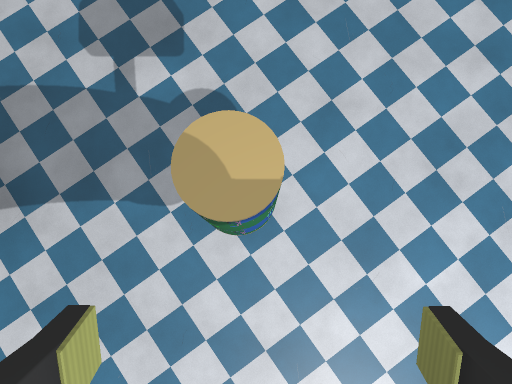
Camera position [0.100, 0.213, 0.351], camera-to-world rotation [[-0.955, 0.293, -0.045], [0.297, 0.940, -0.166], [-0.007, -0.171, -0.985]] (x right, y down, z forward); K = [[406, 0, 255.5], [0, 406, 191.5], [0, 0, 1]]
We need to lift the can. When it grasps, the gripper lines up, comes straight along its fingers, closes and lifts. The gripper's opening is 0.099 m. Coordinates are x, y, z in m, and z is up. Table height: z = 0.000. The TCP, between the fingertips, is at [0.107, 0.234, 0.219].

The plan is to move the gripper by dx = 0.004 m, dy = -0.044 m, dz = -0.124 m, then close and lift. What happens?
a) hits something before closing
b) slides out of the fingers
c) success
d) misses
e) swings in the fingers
b
